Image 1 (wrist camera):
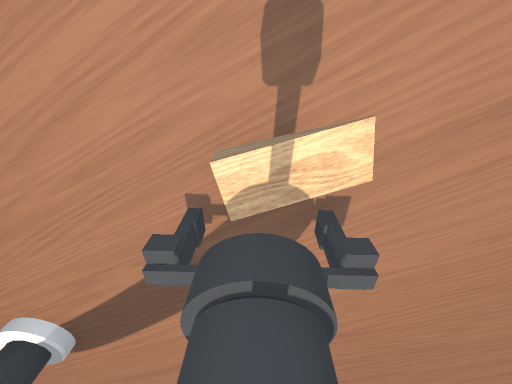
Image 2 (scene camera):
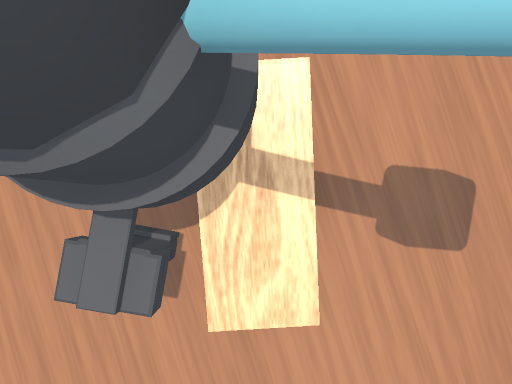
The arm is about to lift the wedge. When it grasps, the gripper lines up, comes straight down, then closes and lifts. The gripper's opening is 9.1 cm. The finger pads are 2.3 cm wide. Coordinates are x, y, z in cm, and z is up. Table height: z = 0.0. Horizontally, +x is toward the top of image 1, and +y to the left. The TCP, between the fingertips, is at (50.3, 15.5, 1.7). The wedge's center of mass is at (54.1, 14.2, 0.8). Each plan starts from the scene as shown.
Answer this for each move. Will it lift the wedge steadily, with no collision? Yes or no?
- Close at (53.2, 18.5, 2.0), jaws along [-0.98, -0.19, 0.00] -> Yes
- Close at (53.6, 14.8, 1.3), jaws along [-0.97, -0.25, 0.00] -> Yes
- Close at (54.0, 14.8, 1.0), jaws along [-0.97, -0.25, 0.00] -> Yes
